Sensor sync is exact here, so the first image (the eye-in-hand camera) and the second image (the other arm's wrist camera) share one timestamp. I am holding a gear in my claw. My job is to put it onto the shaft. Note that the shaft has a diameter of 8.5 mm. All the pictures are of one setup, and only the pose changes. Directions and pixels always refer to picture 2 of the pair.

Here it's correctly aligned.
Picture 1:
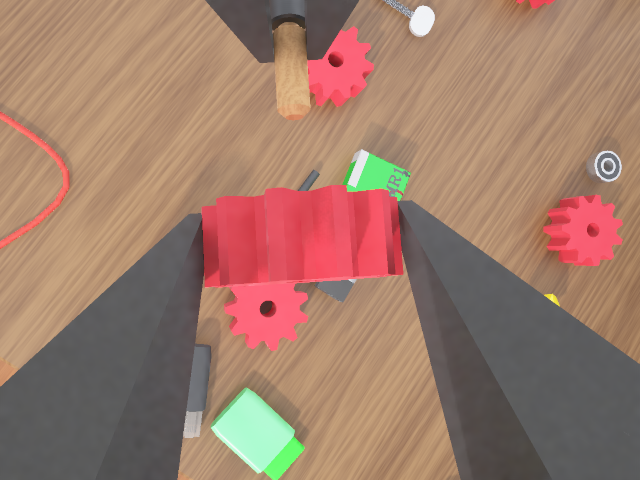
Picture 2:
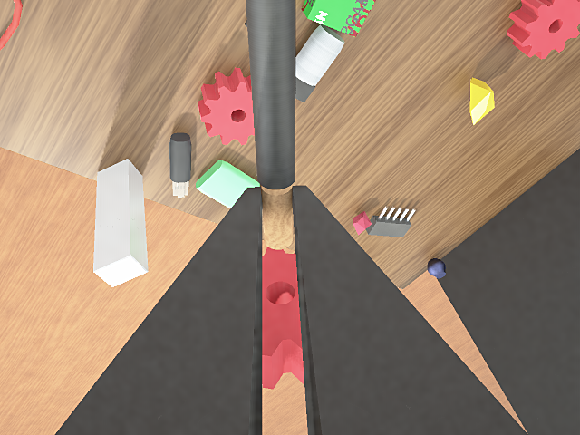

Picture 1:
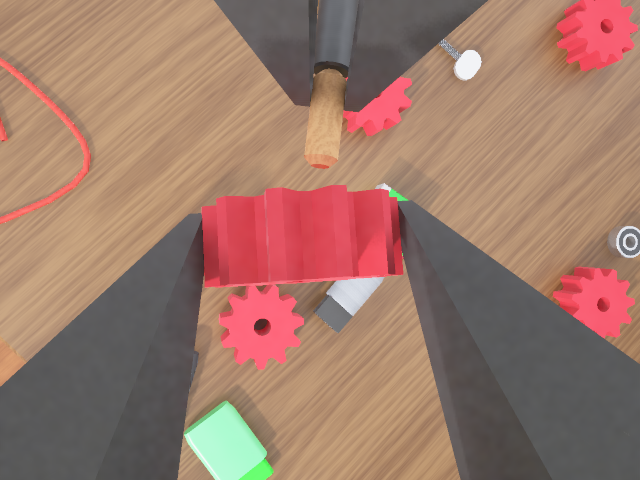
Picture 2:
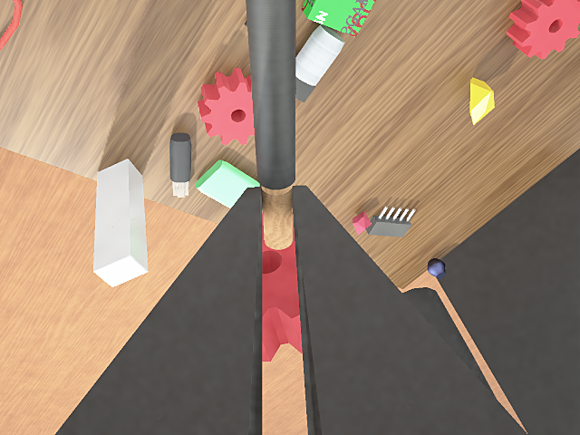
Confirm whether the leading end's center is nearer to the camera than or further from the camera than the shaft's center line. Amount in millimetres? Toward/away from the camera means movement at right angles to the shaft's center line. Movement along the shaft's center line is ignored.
further, 2.3 mm
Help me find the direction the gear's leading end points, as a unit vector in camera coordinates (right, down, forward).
[-0.19, -0.74, -0.65]

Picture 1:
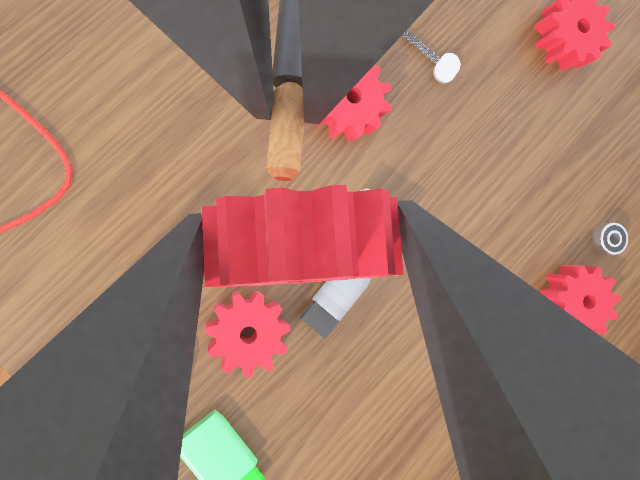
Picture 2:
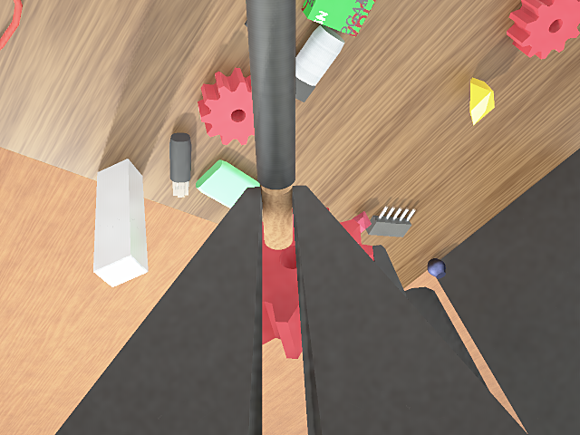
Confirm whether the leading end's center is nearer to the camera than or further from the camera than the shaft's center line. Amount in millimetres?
further, 0.6 mm
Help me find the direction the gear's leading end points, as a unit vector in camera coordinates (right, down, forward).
[-0.16, -0.74, -0.66]

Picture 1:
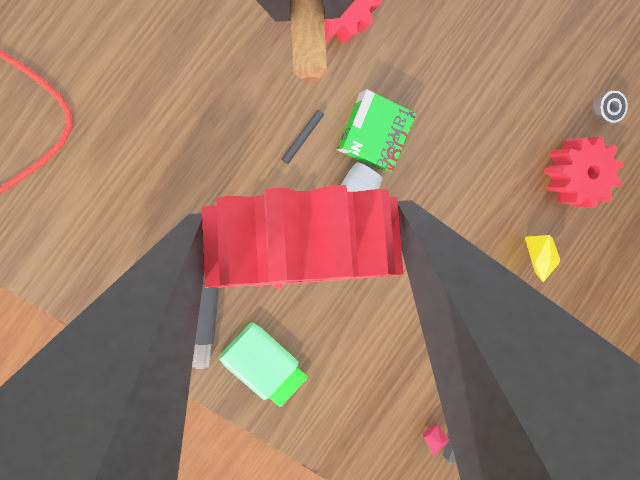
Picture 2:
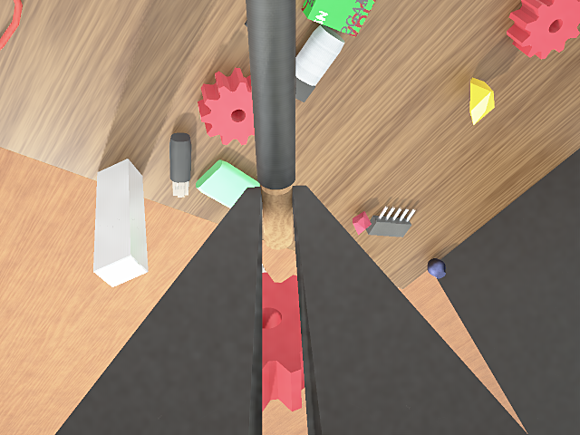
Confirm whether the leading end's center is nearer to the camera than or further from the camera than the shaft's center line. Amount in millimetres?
nearer, 3.1 mm
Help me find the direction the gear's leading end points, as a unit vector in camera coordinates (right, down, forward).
[-0.02, -0.84, -0.54]
